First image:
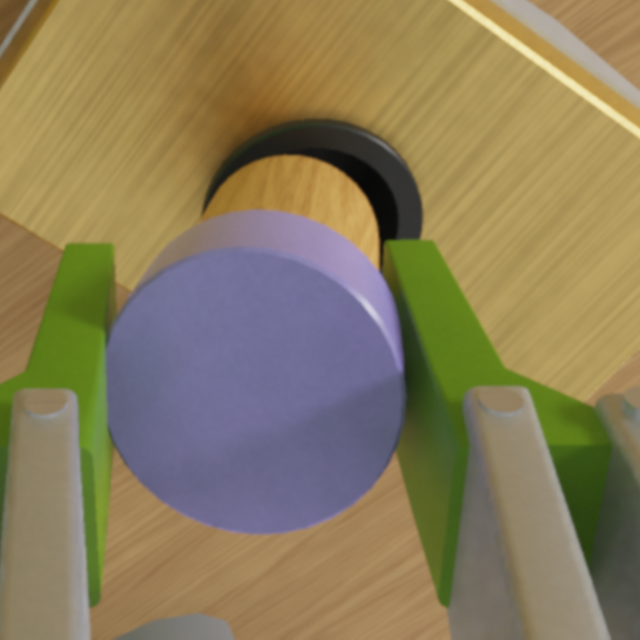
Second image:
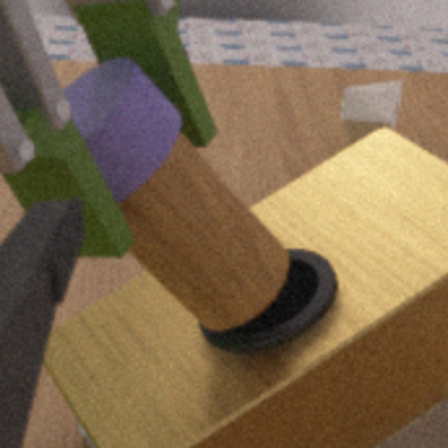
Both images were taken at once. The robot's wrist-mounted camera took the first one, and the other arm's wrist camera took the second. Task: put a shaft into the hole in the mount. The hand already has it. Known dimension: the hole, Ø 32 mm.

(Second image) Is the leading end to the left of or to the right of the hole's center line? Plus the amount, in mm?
left, 4 mm
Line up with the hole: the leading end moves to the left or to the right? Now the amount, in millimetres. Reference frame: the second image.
right, 4 mm
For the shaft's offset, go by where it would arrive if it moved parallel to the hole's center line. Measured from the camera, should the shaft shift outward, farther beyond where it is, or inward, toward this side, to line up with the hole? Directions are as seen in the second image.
Outward
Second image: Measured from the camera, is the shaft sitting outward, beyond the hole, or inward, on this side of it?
Inward
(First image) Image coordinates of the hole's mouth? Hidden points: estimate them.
[312, 226]
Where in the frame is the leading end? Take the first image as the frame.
[290, 238]
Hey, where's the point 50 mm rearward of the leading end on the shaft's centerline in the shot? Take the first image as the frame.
[264, 333]
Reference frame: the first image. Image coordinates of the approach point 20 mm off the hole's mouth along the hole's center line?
[324, 281]
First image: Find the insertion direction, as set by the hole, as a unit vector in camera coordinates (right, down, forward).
[0.02, -0.44, 0.90]
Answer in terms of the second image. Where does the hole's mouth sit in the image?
[265, 294]
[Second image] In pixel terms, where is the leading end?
[246, 288]
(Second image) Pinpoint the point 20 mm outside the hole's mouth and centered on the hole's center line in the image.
[239, 240]
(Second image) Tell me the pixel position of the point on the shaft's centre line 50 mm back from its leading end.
[131, 168]
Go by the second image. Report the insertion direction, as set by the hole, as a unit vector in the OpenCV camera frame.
[0.32, 0.78, 0.54]
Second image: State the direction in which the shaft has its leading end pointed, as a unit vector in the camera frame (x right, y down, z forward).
[0.56, 0.65, 0.52]
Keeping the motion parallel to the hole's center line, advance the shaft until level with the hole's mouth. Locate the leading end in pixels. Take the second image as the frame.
[254, 306]
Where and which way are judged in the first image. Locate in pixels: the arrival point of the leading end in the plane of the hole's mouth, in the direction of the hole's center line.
[286, 221]
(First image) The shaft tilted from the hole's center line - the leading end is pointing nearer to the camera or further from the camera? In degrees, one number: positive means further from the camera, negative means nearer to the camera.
14
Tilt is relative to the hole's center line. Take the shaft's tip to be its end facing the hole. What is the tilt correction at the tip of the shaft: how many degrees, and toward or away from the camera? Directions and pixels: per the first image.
14° toward the camera
